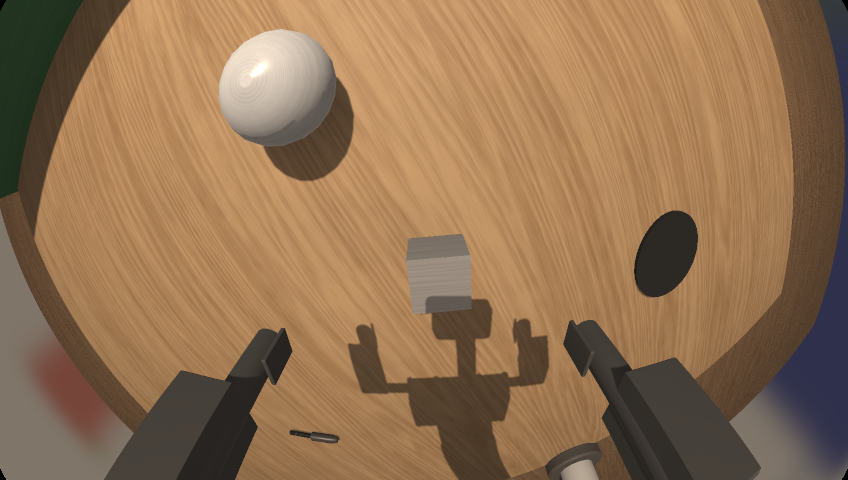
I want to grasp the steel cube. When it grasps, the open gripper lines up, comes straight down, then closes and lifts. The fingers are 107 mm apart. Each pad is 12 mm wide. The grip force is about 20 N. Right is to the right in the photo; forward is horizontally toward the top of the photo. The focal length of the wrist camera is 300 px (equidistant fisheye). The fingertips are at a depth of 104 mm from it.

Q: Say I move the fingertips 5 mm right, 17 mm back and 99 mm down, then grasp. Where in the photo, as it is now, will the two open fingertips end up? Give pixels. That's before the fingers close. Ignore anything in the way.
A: (355, 268) and (509, 264)

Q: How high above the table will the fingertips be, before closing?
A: 15 mm

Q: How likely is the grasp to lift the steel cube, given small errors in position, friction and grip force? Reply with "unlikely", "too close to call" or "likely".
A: likely

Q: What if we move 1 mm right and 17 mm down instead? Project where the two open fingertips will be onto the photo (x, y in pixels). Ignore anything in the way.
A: (304, 315) and (551, 308)

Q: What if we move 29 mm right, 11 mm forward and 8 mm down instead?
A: (362, 307) and (621, 292)

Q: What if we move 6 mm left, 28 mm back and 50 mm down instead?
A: (321, 322) and (510, 318)

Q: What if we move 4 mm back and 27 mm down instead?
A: (311, 309) and (541, 303)
